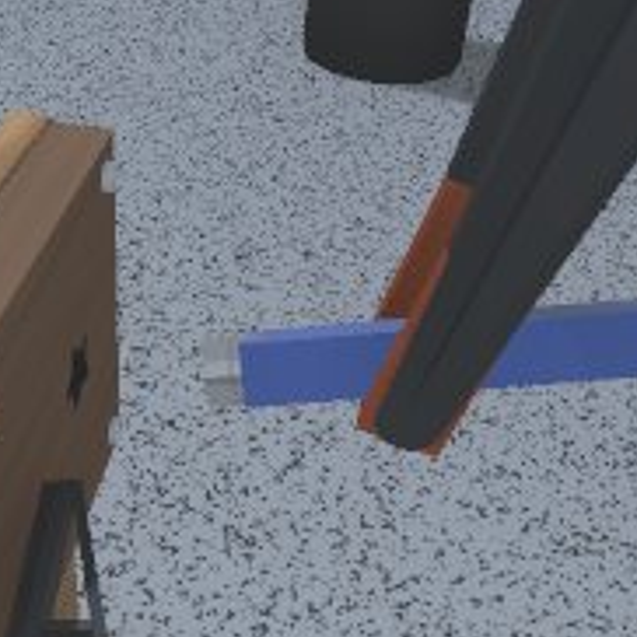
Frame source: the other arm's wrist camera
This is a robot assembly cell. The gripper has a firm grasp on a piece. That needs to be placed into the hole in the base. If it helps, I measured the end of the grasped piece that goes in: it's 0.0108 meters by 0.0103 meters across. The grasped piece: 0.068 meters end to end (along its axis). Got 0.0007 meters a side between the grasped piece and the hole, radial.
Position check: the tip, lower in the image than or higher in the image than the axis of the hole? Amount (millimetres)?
3 mm higher
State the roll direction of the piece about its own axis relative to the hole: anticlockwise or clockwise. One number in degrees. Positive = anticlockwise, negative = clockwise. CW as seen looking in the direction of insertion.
-27.2
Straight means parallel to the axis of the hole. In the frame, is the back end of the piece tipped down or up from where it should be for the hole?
up
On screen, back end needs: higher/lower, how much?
Lower, 12.5°
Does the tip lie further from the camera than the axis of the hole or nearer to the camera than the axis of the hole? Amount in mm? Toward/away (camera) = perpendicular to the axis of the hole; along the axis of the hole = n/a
Can't tell exactly from this view: probably between 9 mm nearer and 1 mm further. A closer look or another angle would help.
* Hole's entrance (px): (78, 373)
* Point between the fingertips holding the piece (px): (399, 390)
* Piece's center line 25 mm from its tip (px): (368, 358)
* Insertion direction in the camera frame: [-0.99, -0.13, 0.09]
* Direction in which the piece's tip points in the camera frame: [-0.99, 0.09, 0.08]
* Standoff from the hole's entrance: 20 mm
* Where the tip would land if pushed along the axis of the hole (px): (79, 354)
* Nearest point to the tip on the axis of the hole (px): (203, 390)
